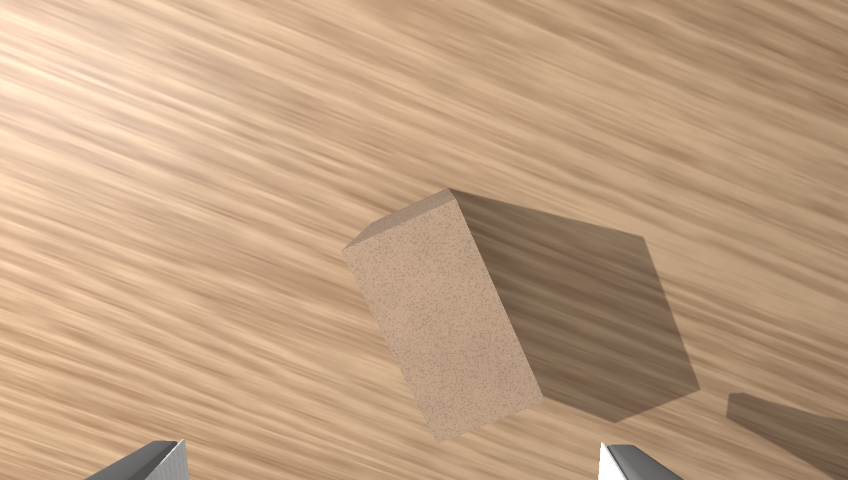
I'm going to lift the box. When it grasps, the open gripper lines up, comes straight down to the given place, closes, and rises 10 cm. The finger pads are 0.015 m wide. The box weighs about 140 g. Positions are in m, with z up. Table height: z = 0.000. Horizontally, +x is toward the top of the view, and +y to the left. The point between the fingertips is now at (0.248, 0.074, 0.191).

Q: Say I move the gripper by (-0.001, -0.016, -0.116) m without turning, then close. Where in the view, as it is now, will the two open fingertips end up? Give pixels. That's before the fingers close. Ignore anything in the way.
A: (347, 308) and (540, 309)

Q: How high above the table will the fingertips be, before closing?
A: 0.075 m

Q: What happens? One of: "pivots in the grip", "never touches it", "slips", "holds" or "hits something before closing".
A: holds

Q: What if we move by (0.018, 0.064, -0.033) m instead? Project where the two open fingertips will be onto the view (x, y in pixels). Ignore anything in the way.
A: (43, 339) and (355, 340)
